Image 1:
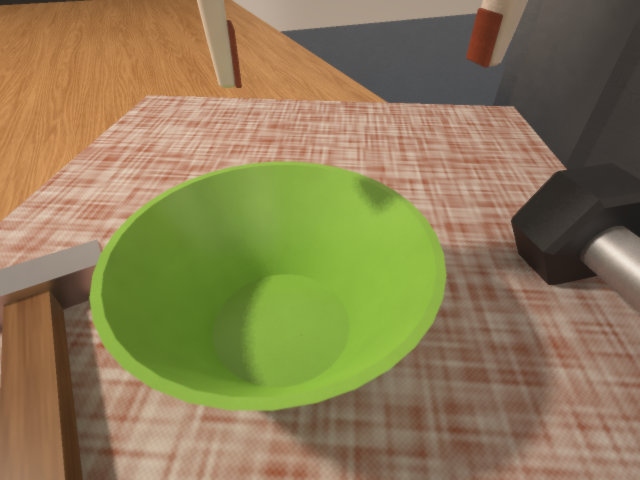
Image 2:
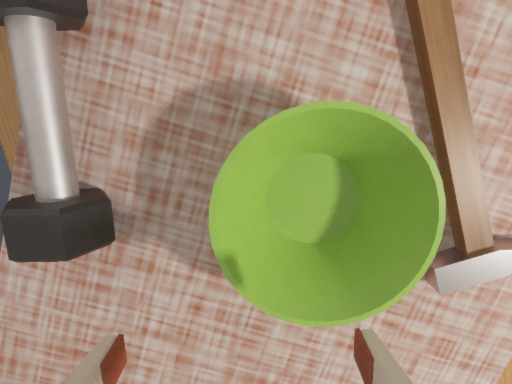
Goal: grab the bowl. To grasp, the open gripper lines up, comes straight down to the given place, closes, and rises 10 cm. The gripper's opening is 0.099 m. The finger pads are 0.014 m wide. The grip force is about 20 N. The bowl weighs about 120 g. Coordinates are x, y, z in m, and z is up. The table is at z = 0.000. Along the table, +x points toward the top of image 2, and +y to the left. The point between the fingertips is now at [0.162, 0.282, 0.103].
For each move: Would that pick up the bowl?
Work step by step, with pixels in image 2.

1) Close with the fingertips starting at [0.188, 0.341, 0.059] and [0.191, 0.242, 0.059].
Open fingertips: [134, 248] and [316, 244]
Their height above the table: 0.059 m
Way in: clear.
Between the pads: nothing. They close 0.004 m short of it.
Answer: No.
